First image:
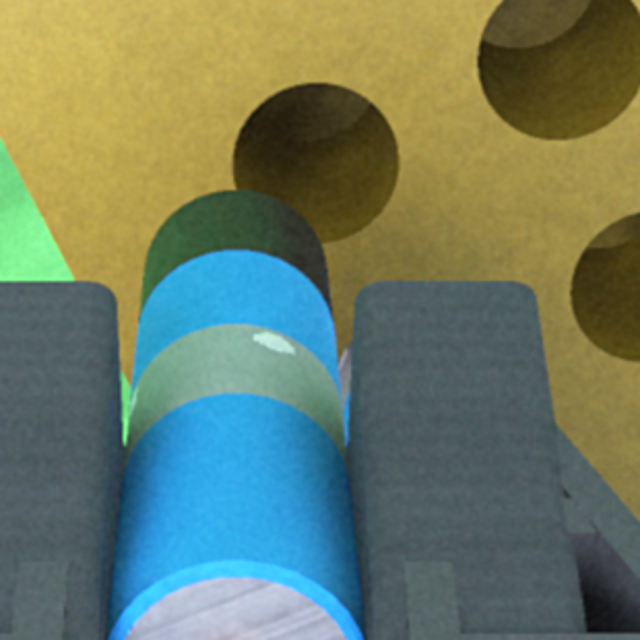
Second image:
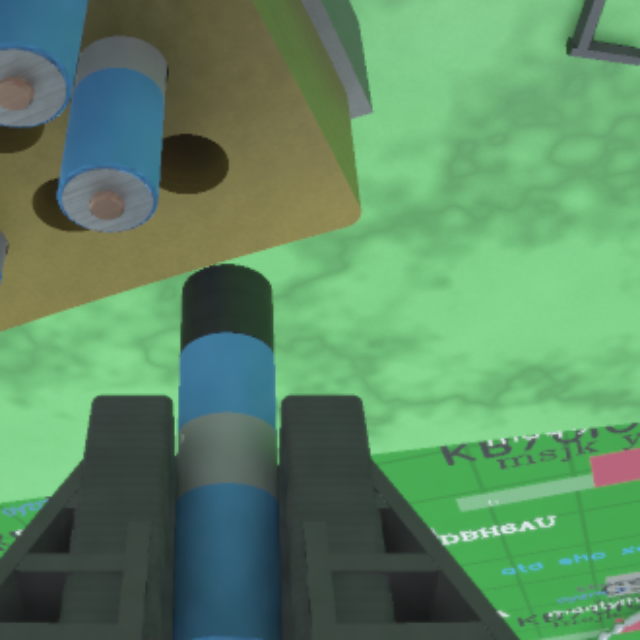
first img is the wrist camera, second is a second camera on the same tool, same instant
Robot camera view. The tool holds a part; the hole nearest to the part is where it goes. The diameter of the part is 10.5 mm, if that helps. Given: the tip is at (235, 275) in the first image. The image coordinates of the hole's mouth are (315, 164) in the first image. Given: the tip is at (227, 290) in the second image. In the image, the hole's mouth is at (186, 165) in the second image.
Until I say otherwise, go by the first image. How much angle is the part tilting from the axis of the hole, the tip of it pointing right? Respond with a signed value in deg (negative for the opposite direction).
0

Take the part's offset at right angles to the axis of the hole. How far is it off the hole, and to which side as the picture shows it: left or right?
5.2 mm to the left

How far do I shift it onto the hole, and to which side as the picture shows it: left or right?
5.2 mm to the right

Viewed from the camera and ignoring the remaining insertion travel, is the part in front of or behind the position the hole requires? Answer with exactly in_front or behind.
in_front

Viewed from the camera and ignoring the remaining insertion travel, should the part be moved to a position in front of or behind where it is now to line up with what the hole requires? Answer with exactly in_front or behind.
behind
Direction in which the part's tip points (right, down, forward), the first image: [0.00, -0.48, 0.88]
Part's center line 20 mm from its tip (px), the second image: (227, 438)
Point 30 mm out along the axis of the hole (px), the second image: (179, 352)
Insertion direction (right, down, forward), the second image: [0.00, -0.90, 0.43]
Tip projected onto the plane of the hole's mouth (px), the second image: (227, 166)
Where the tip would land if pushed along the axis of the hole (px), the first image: (235, 160)
